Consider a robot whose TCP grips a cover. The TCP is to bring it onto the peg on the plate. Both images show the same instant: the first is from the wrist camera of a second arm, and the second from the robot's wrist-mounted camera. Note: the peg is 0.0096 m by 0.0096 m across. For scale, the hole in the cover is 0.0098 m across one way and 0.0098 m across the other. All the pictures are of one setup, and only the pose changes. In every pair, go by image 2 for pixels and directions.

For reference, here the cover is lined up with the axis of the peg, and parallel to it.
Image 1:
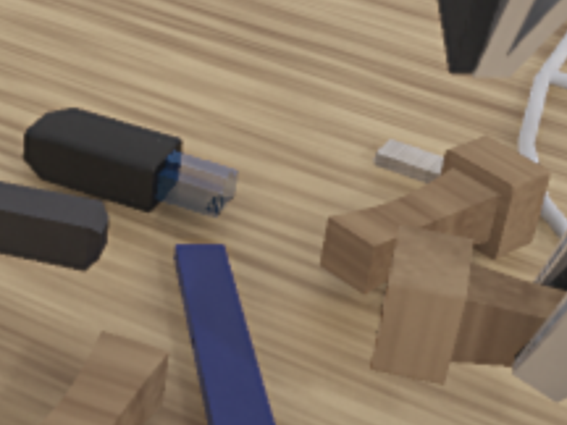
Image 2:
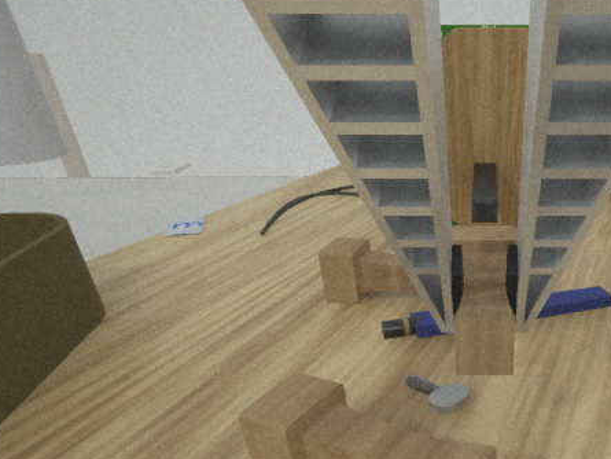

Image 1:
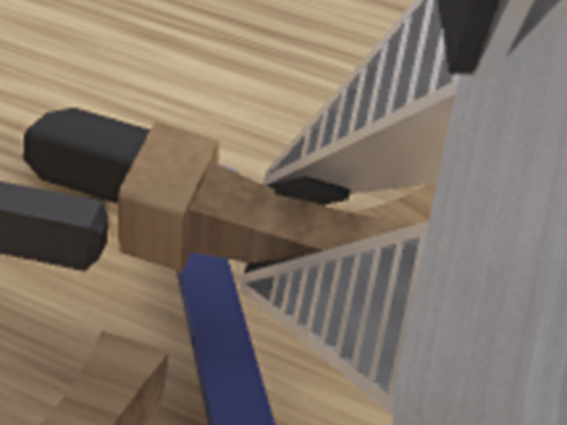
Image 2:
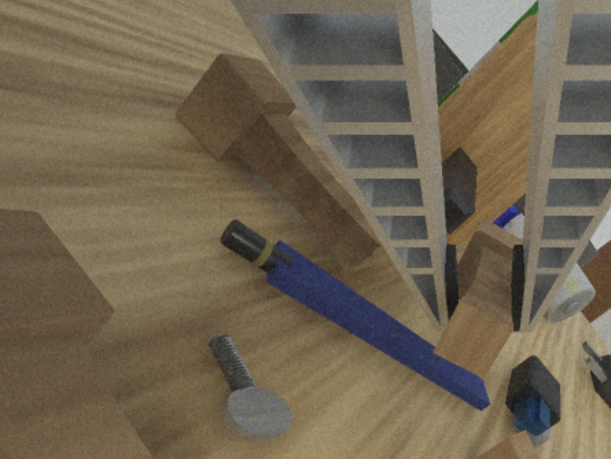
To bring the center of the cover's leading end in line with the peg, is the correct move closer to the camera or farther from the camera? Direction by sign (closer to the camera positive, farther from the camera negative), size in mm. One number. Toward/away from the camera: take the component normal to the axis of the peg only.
+13.4

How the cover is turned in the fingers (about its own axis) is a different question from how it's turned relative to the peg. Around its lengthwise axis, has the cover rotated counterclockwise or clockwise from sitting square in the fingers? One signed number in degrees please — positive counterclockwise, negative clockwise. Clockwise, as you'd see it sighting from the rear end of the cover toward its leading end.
-27

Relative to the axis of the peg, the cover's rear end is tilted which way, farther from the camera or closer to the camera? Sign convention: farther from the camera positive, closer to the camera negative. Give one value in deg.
-2

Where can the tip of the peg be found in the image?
x=450, y=212

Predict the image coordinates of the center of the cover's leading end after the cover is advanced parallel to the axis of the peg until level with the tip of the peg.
x=496, y=262

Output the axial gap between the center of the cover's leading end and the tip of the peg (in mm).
1.4 mm

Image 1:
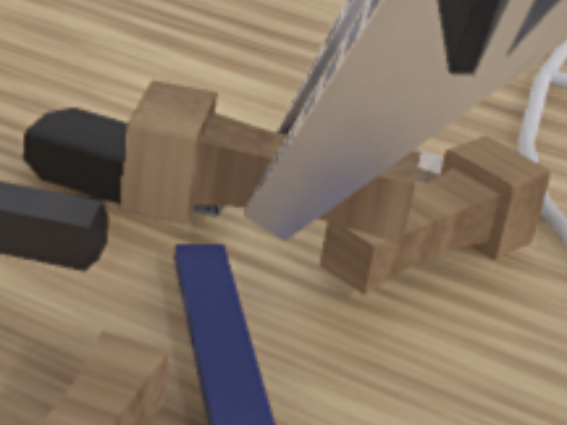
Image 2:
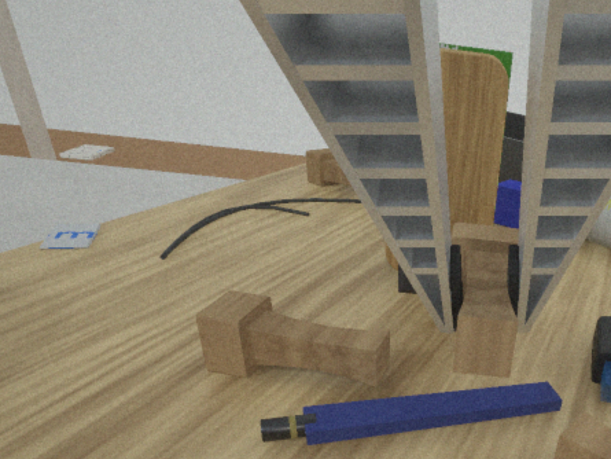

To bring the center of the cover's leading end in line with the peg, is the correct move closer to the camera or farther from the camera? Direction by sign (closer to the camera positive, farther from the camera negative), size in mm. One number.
-10.5

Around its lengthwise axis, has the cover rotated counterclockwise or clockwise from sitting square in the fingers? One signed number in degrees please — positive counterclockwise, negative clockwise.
-6

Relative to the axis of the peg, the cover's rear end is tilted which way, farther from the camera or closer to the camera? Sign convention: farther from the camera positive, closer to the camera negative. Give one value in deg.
0

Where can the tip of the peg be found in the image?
x=413, y=281

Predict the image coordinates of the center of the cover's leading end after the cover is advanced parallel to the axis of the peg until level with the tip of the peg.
x=484, y=258

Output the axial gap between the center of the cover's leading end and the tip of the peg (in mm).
0.1 mm
